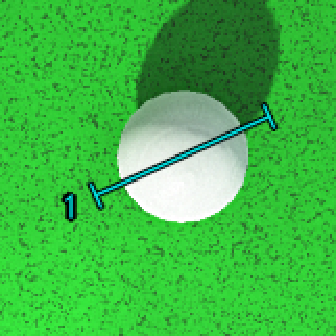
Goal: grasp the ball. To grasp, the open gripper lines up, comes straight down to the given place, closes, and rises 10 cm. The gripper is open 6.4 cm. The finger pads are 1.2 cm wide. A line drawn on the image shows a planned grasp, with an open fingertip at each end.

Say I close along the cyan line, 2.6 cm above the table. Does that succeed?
Yes.
